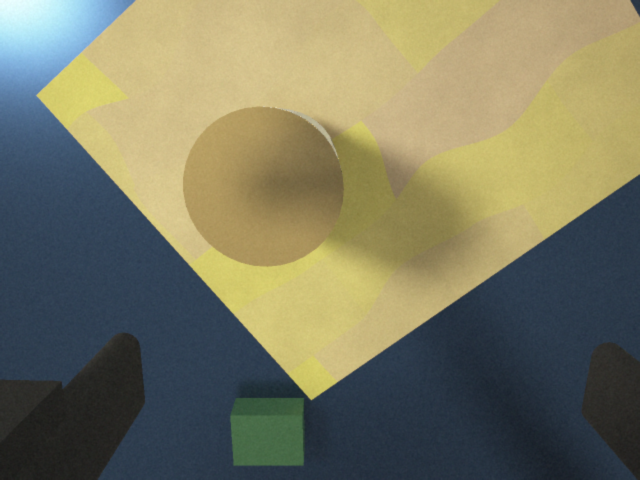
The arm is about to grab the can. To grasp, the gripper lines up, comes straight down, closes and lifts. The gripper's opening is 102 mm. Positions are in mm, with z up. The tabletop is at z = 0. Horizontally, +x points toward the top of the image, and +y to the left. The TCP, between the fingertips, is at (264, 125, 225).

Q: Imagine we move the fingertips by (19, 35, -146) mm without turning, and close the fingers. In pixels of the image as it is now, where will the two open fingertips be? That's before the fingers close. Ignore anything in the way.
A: (180, 190) and (373, 193)

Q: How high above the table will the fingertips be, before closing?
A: 79 mm

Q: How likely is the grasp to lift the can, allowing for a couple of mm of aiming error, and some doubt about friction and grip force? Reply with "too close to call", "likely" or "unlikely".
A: likely
